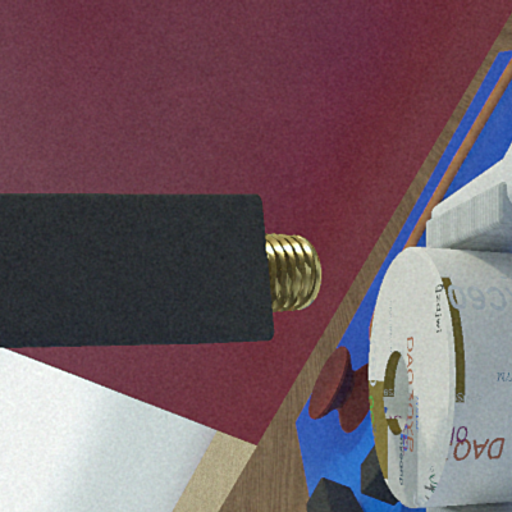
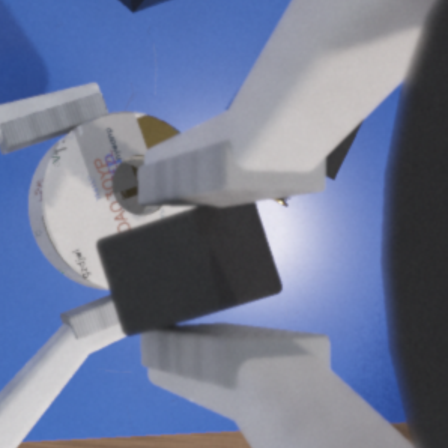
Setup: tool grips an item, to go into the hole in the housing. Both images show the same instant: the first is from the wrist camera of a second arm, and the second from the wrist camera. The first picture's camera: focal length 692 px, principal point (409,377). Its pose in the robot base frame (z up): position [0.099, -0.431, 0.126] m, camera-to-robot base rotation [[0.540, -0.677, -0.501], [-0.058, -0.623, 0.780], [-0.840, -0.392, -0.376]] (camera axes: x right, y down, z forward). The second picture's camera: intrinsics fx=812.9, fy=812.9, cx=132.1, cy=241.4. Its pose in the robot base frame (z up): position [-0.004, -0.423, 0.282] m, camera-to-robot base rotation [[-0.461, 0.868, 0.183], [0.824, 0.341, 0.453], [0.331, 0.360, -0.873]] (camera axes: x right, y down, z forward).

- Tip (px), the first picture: (298,272)
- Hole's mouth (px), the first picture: (395,393)
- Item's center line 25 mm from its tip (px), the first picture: (193,274)
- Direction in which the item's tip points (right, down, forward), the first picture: [0.65, -0.12, 0.75]
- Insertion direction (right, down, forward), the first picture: [0.95, 0.00, 0.32]
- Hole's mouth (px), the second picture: (141,185)
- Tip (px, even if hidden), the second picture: (225,254)
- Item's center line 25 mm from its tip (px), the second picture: (213,258)
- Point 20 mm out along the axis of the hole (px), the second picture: (164,177)
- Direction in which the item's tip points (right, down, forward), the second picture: [0.22, -0.02, 0.97]
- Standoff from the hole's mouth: 18 mm
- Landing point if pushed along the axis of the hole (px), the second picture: (199,256)
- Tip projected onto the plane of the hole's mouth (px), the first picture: (381,277)

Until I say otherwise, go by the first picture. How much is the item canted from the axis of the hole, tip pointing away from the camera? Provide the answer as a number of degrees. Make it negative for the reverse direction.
+30.3

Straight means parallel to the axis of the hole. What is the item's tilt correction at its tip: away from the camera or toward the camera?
The tip needs 30.3° toward the camera.

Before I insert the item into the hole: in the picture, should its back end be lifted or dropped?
Lifted

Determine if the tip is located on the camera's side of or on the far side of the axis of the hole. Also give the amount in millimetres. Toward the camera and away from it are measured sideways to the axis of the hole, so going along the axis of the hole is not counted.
11 mm to the far side

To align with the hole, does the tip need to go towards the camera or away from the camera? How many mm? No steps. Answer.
11 mm towards

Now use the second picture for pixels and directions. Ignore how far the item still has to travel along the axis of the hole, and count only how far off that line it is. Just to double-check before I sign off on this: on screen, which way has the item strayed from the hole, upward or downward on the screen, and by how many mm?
Downward, 23 mm

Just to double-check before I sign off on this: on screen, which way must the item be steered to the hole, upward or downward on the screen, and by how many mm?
Upward, 23 mm
